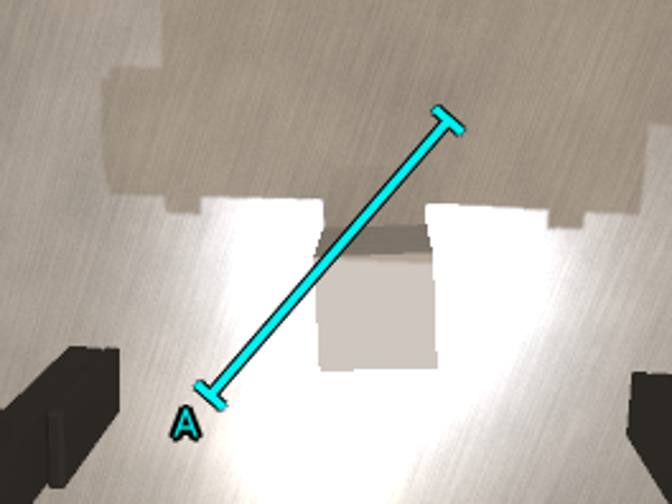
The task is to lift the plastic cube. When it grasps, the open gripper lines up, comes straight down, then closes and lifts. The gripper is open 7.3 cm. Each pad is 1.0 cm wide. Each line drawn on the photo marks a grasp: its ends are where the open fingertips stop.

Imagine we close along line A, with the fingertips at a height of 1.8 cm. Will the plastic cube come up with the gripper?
No.
